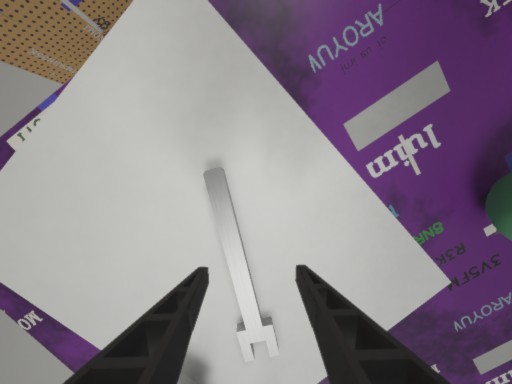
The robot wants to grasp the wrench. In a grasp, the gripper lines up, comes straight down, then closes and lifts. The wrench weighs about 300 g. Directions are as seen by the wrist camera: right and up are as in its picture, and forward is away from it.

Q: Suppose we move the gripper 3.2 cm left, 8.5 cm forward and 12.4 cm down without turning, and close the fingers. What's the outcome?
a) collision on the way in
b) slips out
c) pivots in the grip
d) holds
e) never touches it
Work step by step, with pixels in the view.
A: Open fingertips: (199, 356) and (248, 355)
Their height above the table: 0.6 cm
Way in: a finger hits the wrench at (248, 361).
Answer: a

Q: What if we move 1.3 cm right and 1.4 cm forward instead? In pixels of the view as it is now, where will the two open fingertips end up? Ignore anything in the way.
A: (232, 265) and (309, 263)

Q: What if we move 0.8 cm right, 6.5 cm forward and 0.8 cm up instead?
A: (234, 236) and (289, 235)

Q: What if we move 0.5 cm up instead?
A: (208, 265) and (295, 263)

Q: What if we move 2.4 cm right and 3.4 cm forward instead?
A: (250, 255) and (316, 254)

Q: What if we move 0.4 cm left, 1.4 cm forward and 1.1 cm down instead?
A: (208, 282) and (285, 280)

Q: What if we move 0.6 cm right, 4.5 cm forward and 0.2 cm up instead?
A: (229, 248) and (291, 247)

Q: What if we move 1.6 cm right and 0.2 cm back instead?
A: (235, 276) and (322, 274)
